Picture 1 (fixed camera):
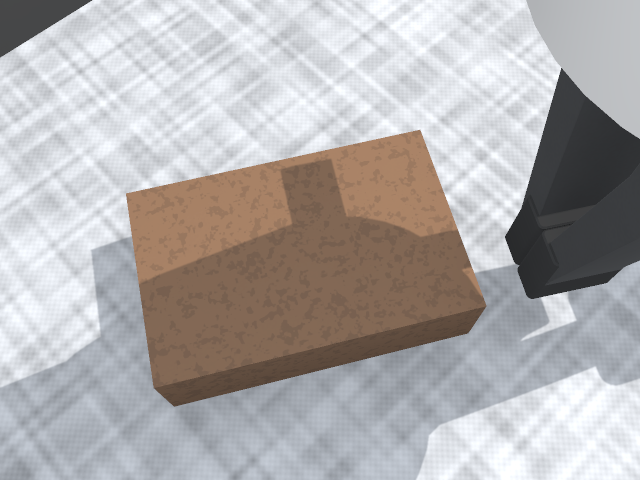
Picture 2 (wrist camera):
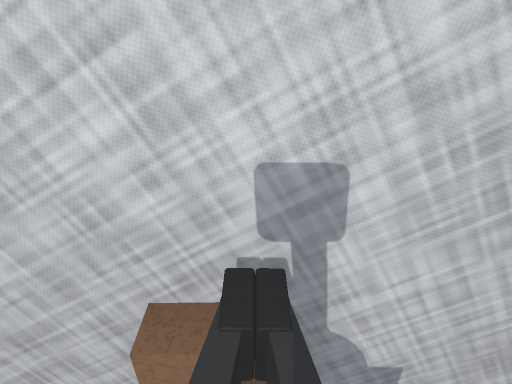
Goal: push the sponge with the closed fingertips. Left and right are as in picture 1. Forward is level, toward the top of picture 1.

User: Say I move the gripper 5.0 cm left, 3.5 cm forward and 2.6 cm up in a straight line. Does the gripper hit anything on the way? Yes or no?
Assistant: No
